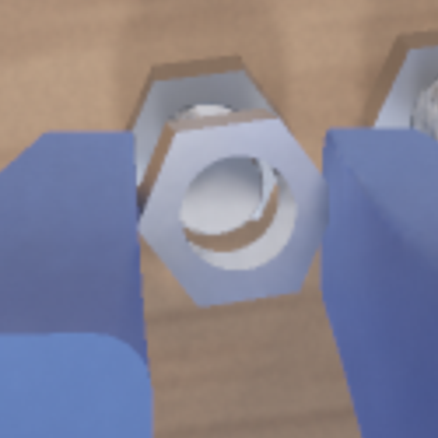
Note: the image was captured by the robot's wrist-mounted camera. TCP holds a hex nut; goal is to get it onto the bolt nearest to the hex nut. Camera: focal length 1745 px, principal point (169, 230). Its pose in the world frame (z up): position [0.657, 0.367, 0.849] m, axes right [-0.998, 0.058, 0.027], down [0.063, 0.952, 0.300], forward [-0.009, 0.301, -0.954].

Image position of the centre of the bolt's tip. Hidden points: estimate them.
(214, 187)
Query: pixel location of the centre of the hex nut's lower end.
(224, 198)
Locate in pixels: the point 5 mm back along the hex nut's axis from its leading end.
(234, 209)
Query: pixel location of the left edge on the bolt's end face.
(165, 197)
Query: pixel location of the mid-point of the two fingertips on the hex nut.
(228, 213)
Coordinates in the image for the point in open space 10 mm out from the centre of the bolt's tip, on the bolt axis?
(221, 226)
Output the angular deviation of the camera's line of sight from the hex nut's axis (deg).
13°
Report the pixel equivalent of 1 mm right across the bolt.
12.9
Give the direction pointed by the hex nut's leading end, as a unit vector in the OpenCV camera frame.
[-0.12, -0.18, 0.98]
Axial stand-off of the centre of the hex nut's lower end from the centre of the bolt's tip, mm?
3.4 mm
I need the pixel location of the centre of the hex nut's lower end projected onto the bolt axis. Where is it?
(216, 200)
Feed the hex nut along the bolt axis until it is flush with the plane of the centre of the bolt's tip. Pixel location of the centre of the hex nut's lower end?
(221, 185)
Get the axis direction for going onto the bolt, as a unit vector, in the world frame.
[0.00, 0.00, -1.00]
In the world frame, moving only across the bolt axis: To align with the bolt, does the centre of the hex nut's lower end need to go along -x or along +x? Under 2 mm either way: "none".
none
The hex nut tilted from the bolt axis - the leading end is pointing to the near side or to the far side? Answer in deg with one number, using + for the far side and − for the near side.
6
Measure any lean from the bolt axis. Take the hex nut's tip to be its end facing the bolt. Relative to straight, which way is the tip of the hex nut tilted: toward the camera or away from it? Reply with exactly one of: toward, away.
away
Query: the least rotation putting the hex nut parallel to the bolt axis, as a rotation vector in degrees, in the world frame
[-7, 6, 0]
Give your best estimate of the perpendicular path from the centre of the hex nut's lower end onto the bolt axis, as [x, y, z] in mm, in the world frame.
[0.6, 0.2, 0.0]
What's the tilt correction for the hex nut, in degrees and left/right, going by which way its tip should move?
6° right
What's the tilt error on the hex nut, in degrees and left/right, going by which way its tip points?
6° left
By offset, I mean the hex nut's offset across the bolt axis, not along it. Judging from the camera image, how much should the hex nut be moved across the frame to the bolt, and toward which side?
0.6 mm toward the left
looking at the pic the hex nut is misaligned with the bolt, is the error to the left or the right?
to the right
